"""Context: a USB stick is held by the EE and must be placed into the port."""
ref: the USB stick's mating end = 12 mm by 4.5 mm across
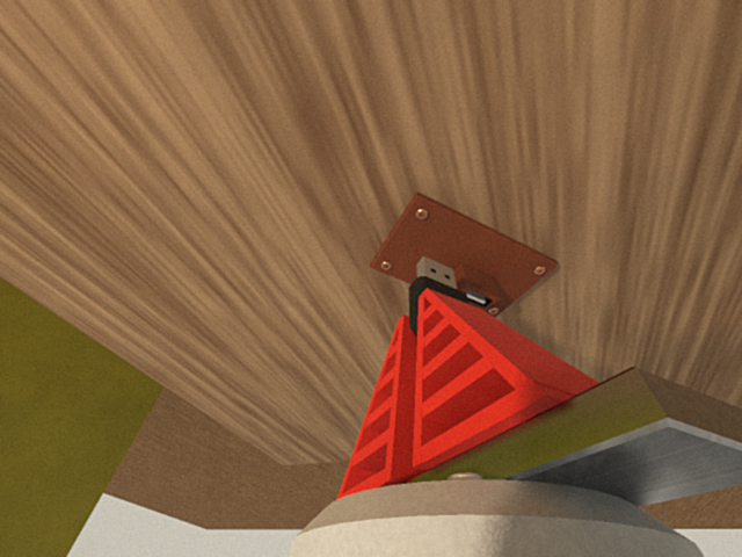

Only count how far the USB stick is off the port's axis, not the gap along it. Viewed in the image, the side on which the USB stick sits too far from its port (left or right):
Left
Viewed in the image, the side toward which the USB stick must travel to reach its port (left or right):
Right
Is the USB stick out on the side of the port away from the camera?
No
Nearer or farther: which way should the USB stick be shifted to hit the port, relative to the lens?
Farther
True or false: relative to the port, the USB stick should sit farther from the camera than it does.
True
